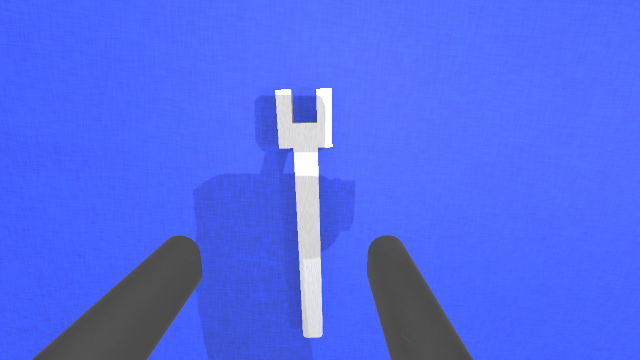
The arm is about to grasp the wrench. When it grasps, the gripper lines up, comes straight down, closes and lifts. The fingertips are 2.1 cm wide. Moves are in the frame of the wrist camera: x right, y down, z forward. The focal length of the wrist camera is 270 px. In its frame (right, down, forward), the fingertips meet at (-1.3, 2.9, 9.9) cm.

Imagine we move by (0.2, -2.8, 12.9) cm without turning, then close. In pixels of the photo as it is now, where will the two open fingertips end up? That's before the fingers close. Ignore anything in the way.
(271, 181) and (342, 181)

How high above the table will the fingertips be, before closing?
0.5 cm

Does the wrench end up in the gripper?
Yes

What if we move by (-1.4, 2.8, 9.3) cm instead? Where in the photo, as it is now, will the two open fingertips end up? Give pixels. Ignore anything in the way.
(239, 260) and (323, 260)

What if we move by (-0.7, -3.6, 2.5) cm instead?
(210, 165) and (341, 165)

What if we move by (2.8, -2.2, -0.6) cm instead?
(275, 202) and (449, 201)

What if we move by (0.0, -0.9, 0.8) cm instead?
(211, 231) and (363, 231)

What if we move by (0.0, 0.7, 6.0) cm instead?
(247, 240) and (349, 240)

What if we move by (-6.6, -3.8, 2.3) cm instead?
(78, 161) and (211, 161)
